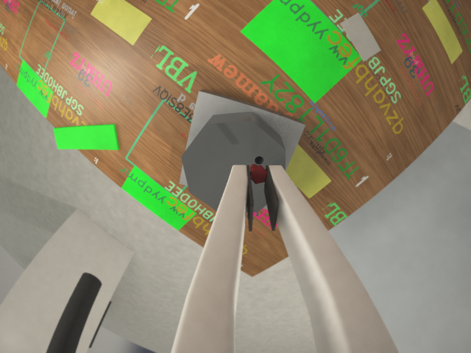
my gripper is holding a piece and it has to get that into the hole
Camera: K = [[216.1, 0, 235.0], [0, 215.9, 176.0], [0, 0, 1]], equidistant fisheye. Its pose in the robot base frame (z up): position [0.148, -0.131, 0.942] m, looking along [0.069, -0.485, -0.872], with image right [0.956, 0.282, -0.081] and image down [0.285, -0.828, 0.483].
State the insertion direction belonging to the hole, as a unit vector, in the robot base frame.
[0.00, 0.00, -1.00]
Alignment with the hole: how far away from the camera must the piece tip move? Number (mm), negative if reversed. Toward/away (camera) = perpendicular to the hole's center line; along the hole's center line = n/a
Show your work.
Leading end at (254, 167), hole at (259, 160)
Gap along the axis ≈ 16.0 mm
Pushed straight in, it lands at (254, 159)
Its miss has a component of 1.5 px closer to the camera
Scale that way ≈ 1.12 px/mm
Offset = 1.5 / 1.12 = 1.3 mm
Final answer: 1.3
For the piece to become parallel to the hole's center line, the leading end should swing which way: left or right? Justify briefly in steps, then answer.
Leading end at (254, 167)
30 mm back along its center line: (257, 172)
If it were straight, that would be at (253, 189)
The difference has a component of 3.5 px right
At about 1.63 px/mm, that's 3.5 / 1.63 = 2.1 mm
Its back end leans asin(2.1 / 30) = 4° that way, so its leading end points left
Final answer: right
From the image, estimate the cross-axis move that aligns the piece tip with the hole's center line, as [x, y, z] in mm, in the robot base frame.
[4.3, 0.1, 0.0]
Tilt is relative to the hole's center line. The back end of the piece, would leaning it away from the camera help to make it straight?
Yes
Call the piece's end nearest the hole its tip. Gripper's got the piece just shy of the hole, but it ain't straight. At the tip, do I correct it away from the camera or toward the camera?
Toward
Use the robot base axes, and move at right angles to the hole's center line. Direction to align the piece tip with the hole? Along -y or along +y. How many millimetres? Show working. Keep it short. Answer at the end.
Move right ≈ 4.1 mm, along [0.94, 0.34, 0.00]
Move farther from the camera ≈ 1.3 mm, along [0.34, -0.94, 0.00]
y: 4.1 × 0.34 + 1.3 × -0.94 = 0.2 mm
Final answer: +y, 0.2 mm
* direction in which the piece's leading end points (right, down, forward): [0.02, -0.13, 0.99]
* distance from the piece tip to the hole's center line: 4.3 mm
